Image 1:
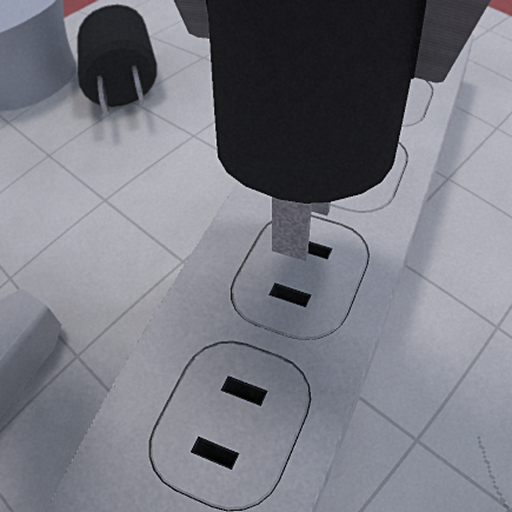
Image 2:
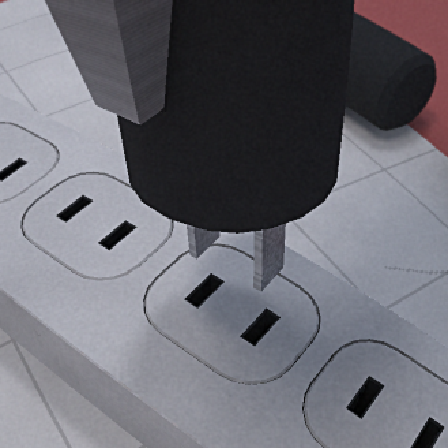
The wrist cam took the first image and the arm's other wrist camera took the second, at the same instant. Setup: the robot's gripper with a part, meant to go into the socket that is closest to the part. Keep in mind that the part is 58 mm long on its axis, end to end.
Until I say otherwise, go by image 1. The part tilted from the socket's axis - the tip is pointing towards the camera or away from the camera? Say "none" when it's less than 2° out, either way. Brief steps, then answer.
Tip at (301, 231)
30 mm back along its center line: (311, 88)
If it were straight, that would be at (302, 98)
The difference has a component of 11.0 px away from the camera
At about 3.77 px/mm, that's 11.0 / 3.77 = 2.9 mm
Its rear end leans asin(2.9 / 30) = 6° that way, so its tip points towards the camera
=> Towards
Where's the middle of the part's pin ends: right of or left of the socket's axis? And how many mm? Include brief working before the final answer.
Tip at (301, 231), socket at (301, 270)
Gap along the axis ≈ 12.6 mm
Pushed straight in, it lands at (301, 270)
Its miss has a component of 0.0 px left
Scale that way ≈ 4.84 px/mm
Offset = 0.0 / 4.84 = 0.0 mm
=> 0.0 mm
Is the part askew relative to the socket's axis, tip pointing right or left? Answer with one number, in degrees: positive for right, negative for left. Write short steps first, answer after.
Tip at (301, 231)
30 mm back along its center line: (311, 88)
If it were straight, that would be at (302, 98)
The difference has a component of 9.0 px right
At about 6.92 px/mm, that's 9.0 / 6.92 = 1.3 mm
Its rear end leans asin(1.3 / 30) = 2° that way, so its tip points left
=> -2
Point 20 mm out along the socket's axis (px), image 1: (301, 204)
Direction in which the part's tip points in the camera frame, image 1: [-0.05, 0.59, 0.81]
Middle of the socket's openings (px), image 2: (232, 308)
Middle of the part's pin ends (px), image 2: (236, 262)
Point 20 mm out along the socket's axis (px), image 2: (239, 231)
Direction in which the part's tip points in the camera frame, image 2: [0.06, 0.56, 0.83]
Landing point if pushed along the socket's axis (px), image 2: (231, 308)
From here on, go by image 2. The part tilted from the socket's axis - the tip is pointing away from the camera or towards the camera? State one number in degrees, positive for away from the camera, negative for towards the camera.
-4
